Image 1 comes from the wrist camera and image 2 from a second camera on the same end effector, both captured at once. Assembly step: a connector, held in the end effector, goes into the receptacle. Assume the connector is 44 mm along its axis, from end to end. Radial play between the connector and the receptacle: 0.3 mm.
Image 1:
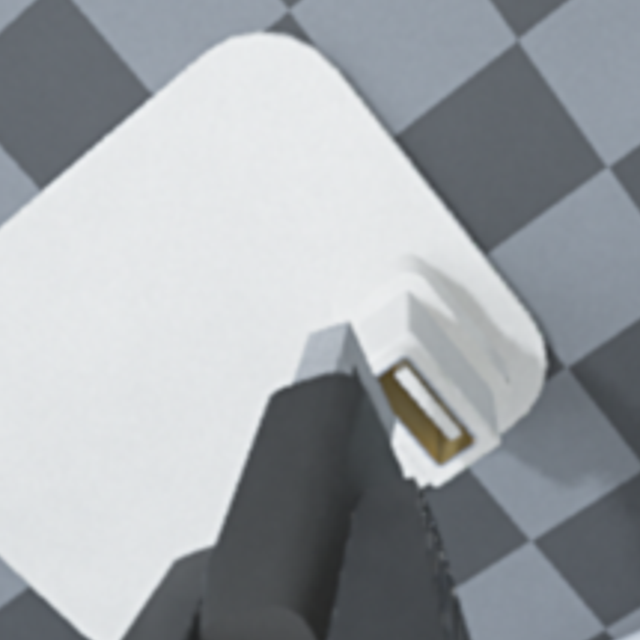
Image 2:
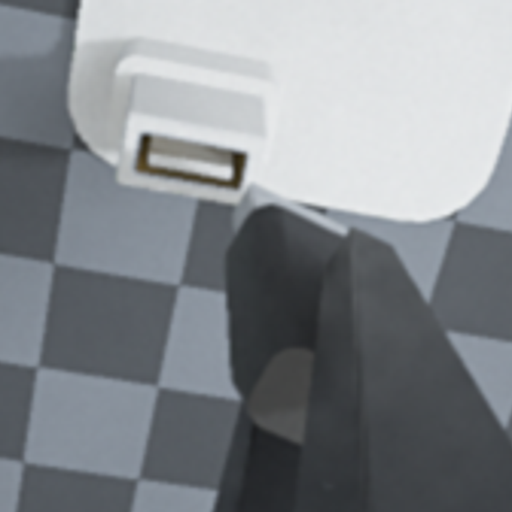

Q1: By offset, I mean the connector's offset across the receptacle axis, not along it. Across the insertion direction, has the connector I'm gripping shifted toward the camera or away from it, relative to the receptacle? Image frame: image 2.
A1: It has shifted away from the camera.
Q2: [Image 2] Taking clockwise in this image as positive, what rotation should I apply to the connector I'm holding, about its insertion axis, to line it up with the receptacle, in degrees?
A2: -16.2°
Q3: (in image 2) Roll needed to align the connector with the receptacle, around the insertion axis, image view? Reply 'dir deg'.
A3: ccw 16.2
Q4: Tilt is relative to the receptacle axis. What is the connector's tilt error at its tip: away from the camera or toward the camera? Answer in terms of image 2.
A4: The tip is off by 6.8° away from the camera.
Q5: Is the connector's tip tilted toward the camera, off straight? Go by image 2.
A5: No.
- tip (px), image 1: (353, 378)
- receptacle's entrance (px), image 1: (422, 412)
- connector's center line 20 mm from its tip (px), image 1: (324, 490)
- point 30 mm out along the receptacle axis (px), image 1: (427, 559)
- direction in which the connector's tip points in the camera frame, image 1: [0.11, -0.55, 0.83]
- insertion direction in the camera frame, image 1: [0.01, -0.48, 0.88]
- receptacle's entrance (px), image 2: (191, 162)
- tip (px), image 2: (289, 220)
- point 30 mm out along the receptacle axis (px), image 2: (185, 291)
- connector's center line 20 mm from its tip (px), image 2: (302, 292)
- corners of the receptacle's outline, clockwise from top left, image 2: (141, 132), (249, 152), (240, 191), (133, 171)
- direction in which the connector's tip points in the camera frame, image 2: [-0.06, -0.44, 0.90]
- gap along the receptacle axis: 10.8 mm
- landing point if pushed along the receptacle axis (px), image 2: (285, 178)
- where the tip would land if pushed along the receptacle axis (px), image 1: (356, 336)
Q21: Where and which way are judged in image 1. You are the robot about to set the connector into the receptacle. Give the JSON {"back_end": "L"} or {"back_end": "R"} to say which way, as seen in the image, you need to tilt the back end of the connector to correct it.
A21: {"back_end": "R"}
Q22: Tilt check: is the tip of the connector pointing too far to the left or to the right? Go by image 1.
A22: right
